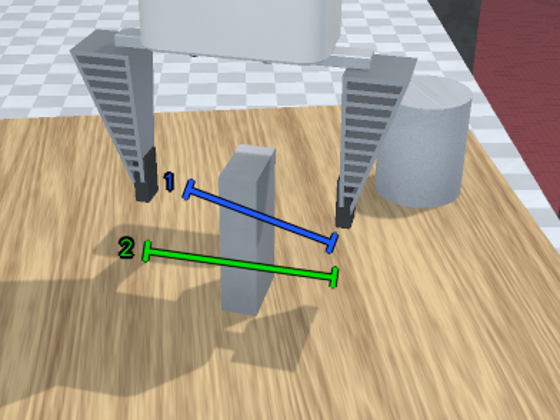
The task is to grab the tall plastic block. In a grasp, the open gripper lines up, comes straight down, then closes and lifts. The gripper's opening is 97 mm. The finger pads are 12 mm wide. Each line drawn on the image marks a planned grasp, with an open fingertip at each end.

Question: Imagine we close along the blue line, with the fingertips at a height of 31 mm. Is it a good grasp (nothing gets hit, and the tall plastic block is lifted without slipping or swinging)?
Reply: No
